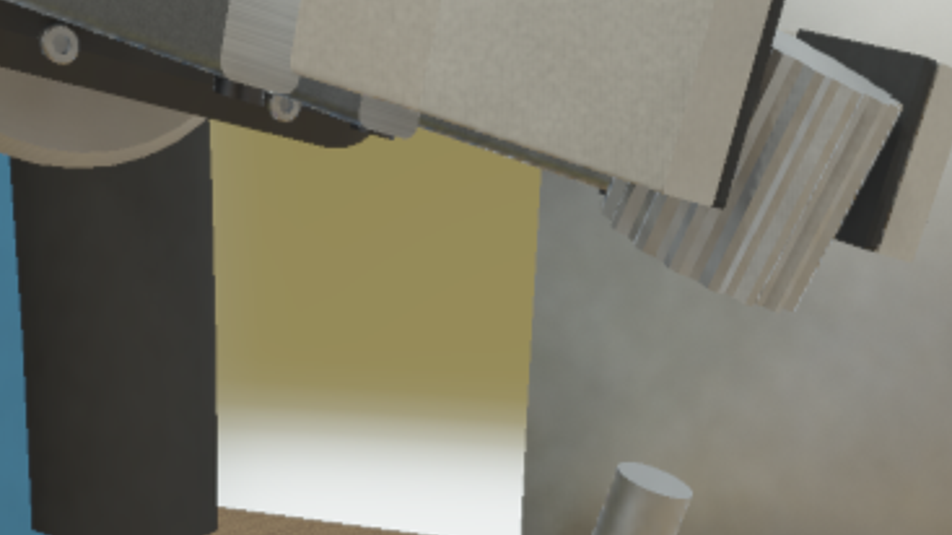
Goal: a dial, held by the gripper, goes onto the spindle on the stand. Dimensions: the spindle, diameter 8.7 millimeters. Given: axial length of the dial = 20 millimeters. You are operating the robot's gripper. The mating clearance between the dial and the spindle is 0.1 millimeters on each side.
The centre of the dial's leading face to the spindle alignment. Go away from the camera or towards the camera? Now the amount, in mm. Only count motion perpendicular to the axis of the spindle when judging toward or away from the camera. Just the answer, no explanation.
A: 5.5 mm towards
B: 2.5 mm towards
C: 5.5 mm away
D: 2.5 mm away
C

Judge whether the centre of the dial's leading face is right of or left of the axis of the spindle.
Left

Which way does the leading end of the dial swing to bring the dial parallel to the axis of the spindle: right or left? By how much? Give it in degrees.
5.3 degrees right

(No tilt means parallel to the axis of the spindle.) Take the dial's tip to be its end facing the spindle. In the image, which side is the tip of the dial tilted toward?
Left

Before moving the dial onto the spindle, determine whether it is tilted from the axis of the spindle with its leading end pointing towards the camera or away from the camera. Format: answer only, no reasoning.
Away
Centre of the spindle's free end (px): (655, 480)
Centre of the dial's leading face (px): (700, 255)
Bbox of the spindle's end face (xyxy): [617, 461, 692, 498]
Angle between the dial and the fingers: 103.6 degrees

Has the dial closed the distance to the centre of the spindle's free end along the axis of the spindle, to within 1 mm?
No
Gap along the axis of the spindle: 24.2 mm
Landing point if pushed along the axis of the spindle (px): (615, 480)
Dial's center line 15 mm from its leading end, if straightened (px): (759, 98)
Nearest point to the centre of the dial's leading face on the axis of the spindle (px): (740, 263)
